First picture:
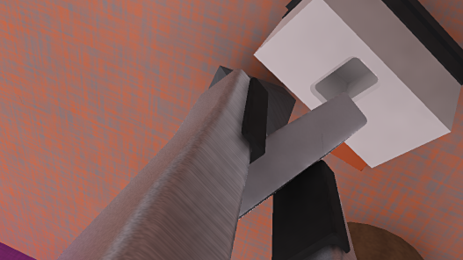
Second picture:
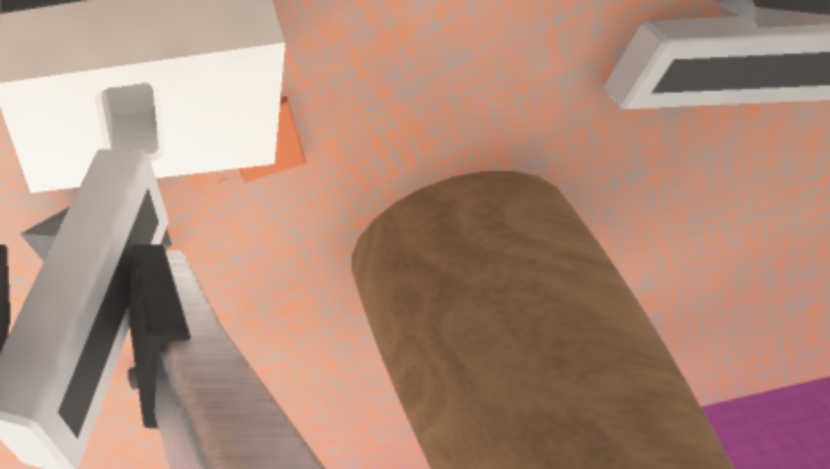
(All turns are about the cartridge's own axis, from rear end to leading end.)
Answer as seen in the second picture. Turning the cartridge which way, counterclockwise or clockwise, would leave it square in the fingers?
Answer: clockwise
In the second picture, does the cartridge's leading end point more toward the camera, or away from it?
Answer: away
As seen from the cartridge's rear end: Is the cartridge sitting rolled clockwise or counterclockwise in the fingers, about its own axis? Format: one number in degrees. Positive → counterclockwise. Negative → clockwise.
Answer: 18
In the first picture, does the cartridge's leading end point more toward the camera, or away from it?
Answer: away
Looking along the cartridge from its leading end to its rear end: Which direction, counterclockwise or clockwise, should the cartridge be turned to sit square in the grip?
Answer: counterclockwise
